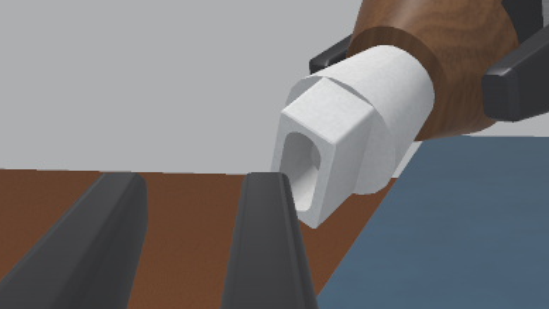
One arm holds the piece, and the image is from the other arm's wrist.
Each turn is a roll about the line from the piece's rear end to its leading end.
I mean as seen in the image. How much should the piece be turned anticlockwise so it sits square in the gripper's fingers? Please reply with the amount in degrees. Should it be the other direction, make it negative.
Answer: 30
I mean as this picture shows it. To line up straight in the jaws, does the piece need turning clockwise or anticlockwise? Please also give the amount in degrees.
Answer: anticlockwise, 30°
